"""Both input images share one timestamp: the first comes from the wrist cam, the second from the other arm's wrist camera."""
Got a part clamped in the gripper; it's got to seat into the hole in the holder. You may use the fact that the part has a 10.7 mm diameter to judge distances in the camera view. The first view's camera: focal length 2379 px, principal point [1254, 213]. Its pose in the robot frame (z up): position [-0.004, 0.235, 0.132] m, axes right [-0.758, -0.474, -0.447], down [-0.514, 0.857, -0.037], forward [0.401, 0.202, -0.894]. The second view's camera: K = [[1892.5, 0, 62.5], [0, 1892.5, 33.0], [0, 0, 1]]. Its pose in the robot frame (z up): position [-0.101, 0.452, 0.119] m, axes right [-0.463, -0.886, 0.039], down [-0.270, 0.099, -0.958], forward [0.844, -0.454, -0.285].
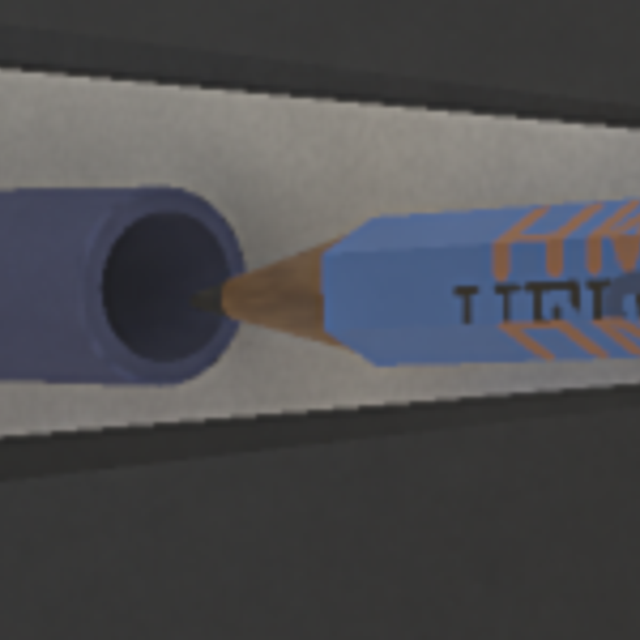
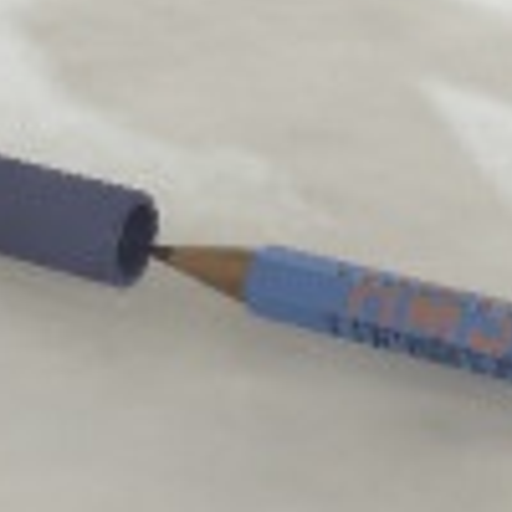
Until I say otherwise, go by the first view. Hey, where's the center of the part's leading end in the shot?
[195, 300]
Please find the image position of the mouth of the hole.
[167, 286]
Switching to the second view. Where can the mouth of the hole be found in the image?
[136, 240]
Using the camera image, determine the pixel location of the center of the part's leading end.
[146, 249]
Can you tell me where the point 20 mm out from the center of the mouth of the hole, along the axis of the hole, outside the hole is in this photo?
[255, 272]
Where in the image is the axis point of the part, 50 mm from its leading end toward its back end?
[470, 331]
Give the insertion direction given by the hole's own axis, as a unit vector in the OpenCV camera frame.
[-0.86, -0.18, 0.48]
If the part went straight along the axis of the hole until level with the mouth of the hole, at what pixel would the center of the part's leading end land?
[132, 246]
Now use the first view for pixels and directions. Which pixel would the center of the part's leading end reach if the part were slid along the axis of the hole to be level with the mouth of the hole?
[173, 300]
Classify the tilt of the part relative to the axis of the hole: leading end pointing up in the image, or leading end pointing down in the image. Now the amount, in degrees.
Down, 3 degrees
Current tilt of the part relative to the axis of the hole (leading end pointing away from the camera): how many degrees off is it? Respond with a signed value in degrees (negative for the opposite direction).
0
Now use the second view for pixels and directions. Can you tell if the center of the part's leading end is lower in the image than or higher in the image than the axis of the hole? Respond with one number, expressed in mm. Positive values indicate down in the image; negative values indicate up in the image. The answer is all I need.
0.9
